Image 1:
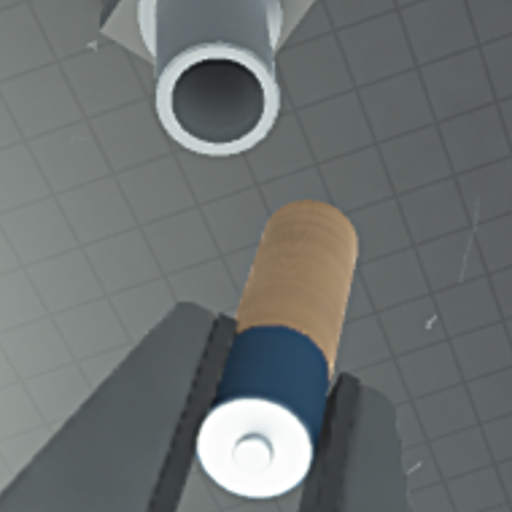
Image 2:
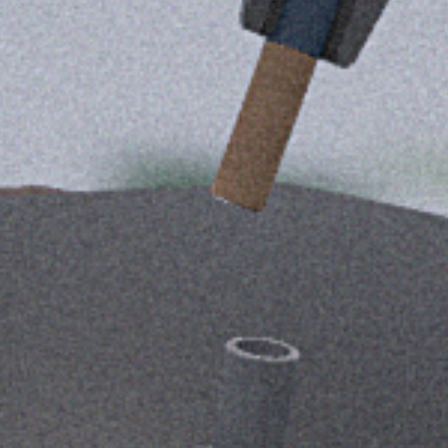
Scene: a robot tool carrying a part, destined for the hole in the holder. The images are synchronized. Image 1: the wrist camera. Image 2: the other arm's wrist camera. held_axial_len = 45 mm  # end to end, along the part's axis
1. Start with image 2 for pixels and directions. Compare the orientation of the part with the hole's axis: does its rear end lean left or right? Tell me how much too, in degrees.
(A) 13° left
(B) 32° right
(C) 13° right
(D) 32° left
C
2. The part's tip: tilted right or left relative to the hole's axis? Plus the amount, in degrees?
Left, 13°
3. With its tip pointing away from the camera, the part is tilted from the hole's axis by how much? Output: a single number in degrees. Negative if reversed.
-2
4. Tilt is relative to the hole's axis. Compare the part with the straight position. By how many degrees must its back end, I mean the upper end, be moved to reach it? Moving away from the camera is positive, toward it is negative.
-2°
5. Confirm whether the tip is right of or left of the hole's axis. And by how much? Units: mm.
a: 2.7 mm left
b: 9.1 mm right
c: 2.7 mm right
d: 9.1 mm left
d
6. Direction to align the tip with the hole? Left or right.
Right
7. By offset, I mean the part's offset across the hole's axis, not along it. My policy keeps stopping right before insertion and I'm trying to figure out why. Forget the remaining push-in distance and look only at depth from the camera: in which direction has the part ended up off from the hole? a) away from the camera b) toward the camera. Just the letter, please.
b
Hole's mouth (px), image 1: (218, 101)
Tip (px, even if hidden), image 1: (310, 243)
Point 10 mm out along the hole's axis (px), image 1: (221, 139)
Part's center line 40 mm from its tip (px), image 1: (260, 425)
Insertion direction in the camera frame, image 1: [-0.15, -0.61, 0.78]
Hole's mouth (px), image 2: (263, 348)
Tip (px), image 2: (235, 203)
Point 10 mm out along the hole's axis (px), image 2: (270, 299)
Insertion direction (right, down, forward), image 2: [-0.11, 0.95, 0.29]
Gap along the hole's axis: 28.0 mm
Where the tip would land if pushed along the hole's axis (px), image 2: (216, 345)
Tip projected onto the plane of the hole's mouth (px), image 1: (291, 127)
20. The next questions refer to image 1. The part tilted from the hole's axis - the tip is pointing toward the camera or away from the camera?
Away
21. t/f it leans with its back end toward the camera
true
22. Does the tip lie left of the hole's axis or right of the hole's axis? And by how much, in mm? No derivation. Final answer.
Right, 8.4 mm
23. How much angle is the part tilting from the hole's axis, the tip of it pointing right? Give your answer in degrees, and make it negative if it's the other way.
10
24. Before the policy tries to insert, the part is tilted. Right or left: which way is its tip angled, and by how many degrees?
Right, 10 degrees
